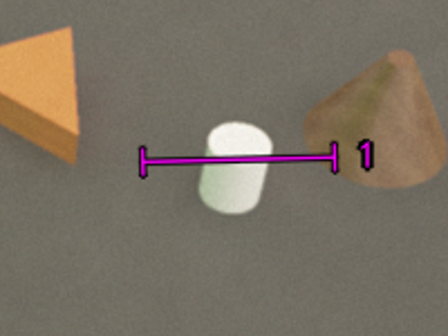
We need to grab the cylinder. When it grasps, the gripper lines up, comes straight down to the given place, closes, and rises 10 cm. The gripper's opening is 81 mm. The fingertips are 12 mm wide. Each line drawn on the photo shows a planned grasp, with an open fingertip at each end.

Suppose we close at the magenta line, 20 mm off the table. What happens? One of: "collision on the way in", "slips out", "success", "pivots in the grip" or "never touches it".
success
